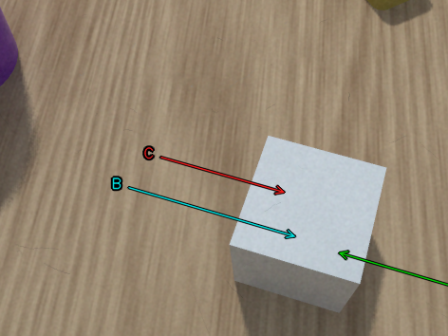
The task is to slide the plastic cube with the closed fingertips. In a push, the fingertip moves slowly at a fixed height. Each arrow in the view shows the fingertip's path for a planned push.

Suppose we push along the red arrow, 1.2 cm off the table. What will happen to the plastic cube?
It slides, and turns clockwise by about 20° (seen from above).

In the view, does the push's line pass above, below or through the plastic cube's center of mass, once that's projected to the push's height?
Above it

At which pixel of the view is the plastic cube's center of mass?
[305, 227]

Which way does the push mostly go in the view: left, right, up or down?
right

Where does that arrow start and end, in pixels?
From [160, 157] to [283, 192]
